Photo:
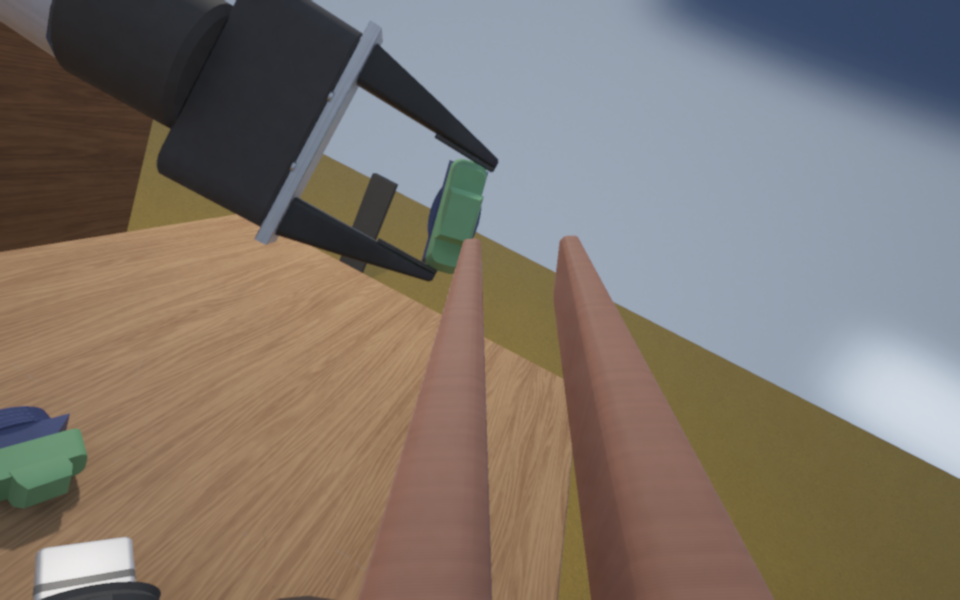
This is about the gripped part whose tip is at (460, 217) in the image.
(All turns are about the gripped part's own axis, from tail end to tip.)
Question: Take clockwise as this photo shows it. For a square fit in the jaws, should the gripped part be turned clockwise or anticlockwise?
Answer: Clockwise

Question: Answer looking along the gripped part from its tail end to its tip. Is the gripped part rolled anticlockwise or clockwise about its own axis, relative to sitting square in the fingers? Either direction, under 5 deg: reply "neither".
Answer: Clockwise
